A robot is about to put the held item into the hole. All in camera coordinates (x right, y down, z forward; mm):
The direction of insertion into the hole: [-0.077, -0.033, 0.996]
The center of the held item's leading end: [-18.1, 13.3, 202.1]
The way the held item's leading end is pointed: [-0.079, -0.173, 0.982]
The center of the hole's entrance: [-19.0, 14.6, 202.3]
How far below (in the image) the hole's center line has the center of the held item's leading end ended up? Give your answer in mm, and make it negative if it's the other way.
-1
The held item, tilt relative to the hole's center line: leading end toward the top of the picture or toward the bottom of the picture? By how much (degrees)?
Up, 8.1°
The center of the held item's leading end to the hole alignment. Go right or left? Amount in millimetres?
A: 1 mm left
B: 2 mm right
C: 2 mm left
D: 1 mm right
A
